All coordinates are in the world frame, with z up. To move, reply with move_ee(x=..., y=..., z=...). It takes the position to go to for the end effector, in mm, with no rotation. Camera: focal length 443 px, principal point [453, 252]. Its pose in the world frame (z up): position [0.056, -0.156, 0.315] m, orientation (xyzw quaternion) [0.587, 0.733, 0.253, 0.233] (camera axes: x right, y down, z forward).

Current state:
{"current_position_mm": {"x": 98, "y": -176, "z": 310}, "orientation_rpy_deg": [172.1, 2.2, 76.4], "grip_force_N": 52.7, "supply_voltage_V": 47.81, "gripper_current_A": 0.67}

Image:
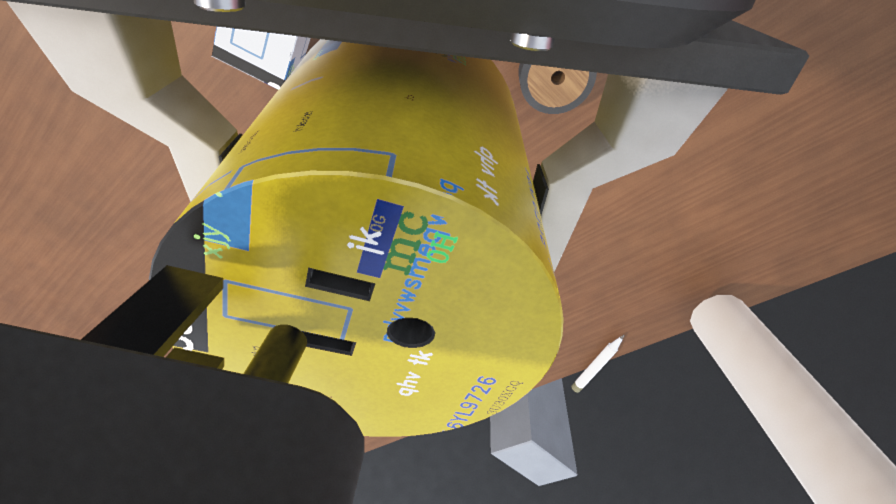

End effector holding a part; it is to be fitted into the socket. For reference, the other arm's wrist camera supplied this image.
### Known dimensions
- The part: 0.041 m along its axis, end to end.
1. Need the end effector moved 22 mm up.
move_ee(x=98, y=-176, z=332)

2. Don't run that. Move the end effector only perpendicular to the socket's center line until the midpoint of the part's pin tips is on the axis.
move_ee(x=100, y=-161, z=309)
